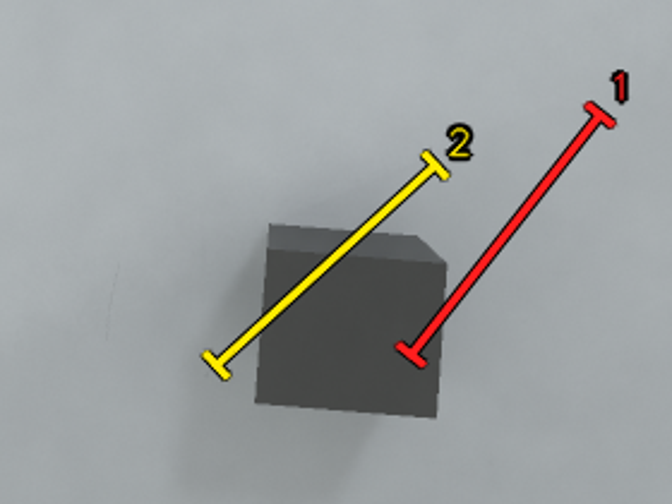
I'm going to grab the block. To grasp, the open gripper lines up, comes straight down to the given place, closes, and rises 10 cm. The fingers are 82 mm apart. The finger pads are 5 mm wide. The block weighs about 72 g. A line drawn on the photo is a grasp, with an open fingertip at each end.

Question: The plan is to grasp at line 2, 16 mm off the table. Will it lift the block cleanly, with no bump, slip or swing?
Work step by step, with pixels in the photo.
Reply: Open fingertips: (216, 365) and (435, 165)
Way in: clear.
The fingers overlap it by 33 mm from their tips.
They meet a corner or a slope.
That's too steep for friction to hold.
Answer: No
